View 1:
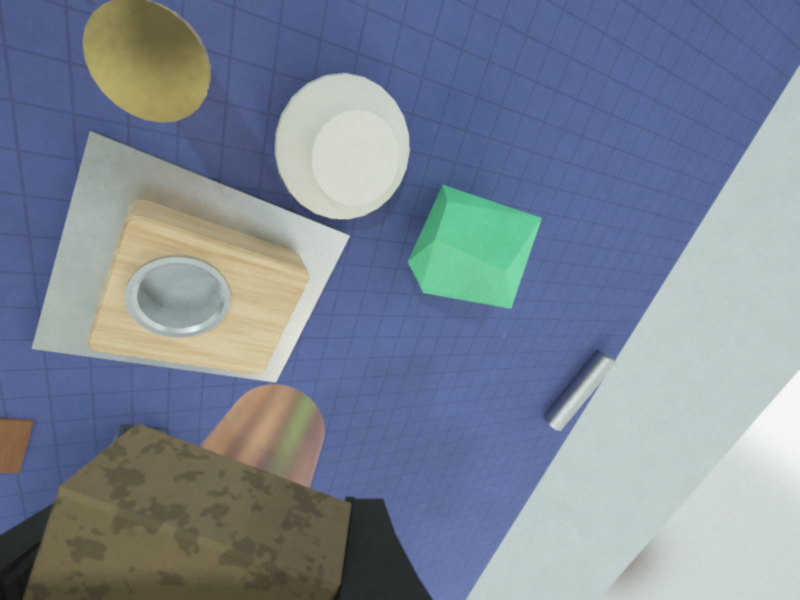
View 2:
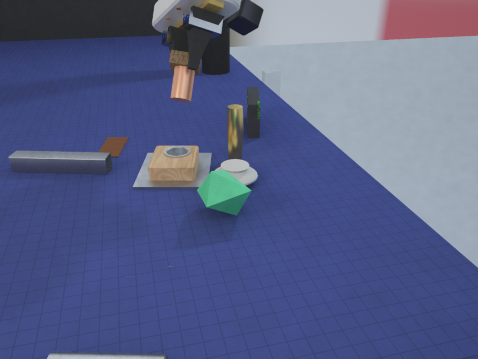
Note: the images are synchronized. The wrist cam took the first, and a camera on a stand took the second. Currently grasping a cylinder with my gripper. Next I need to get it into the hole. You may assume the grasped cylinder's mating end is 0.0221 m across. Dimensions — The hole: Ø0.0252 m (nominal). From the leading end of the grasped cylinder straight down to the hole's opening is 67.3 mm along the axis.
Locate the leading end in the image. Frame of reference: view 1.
(276, 429)

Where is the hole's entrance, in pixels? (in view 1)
(180, 299)

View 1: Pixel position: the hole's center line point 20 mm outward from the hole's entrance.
(179, 332)

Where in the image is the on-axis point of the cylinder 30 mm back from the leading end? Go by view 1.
(223, 528)

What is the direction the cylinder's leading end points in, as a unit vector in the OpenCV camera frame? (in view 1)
[-0.02, -0.20, 0.98]

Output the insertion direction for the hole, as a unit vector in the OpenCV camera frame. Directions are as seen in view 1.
[-0.41, -0.50, 0.77]

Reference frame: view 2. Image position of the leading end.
(180, 100)

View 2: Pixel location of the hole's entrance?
(177, 150)

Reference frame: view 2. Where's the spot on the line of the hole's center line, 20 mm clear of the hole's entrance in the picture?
(176, 135)

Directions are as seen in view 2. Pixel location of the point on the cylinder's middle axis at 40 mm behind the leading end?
(185, 63)

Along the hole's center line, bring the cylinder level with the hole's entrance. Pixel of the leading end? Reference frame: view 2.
(184, 157)

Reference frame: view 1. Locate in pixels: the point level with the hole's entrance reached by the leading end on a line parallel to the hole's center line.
(245, 289)

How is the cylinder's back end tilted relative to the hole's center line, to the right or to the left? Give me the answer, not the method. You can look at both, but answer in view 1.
left

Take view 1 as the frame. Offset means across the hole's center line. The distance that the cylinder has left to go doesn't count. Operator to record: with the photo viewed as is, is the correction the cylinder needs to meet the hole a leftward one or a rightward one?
Leftward

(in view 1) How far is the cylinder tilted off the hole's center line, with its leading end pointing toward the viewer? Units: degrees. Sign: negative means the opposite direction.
-19.5

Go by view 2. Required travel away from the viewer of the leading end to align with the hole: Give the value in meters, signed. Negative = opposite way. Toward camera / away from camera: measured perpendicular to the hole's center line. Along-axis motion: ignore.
+0.020

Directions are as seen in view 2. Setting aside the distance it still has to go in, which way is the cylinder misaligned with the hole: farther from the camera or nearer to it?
Nearer

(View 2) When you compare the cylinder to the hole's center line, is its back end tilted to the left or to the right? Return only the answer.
right

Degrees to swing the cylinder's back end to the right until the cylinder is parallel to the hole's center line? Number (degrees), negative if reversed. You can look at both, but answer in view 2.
-11.2

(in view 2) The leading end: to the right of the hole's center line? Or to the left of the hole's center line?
right

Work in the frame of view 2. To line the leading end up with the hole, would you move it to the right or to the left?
left
